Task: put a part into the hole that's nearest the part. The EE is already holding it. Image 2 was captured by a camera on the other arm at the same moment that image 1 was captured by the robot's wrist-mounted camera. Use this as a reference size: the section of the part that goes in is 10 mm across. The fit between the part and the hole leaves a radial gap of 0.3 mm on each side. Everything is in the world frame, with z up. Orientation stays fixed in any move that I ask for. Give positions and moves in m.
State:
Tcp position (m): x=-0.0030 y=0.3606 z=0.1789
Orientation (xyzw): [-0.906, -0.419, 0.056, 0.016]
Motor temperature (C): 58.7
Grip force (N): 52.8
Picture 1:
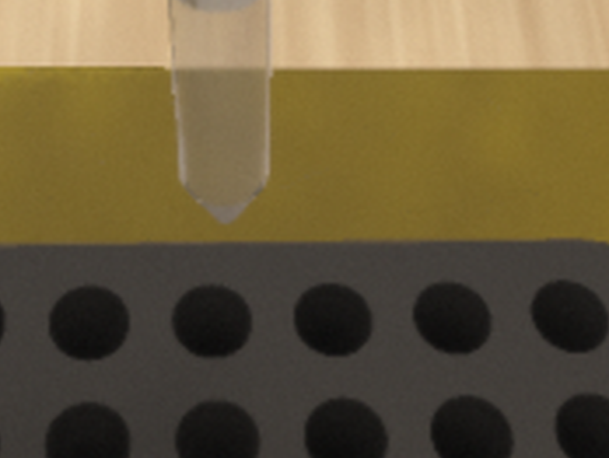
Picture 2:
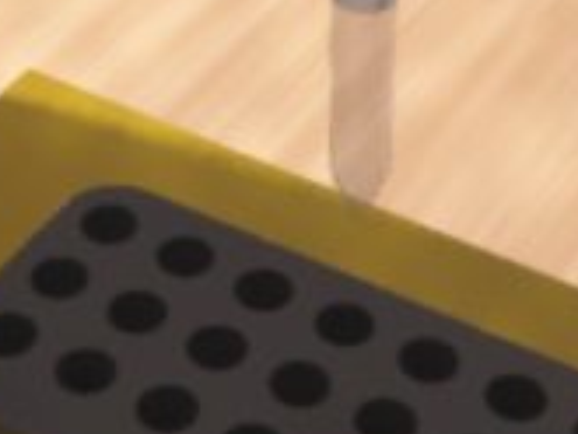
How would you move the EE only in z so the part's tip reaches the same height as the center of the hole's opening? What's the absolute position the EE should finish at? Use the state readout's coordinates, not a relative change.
x=-0.0030 y=0.3606 z=0.1540
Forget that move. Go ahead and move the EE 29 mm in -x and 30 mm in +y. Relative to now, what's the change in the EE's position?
x=-0.0290 y=0.0300 z=0.0000
